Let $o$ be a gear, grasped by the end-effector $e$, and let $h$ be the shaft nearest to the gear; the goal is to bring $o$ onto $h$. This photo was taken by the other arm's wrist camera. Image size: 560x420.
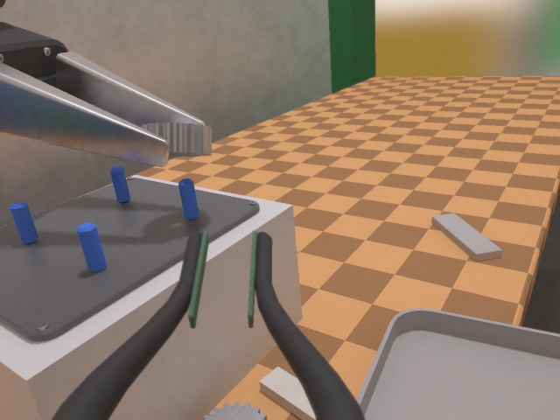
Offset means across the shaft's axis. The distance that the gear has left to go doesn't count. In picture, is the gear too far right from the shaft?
No
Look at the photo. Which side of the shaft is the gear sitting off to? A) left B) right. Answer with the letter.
A
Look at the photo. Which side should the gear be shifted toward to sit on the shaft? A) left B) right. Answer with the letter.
B
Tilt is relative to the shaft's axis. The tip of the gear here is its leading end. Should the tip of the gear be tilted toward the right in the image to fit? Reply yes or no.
yes
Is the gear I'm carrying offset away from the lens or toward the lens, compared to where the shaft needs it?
It's offset toward the lens.
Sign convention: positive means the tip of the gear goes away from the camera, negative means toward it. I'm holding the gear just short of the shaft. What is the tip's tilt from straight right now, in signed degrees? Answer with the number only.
-19.1
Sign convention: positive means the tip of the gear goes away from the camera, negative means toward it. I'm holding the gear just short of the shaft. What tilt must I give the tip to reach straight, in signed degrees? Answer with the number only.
19.1
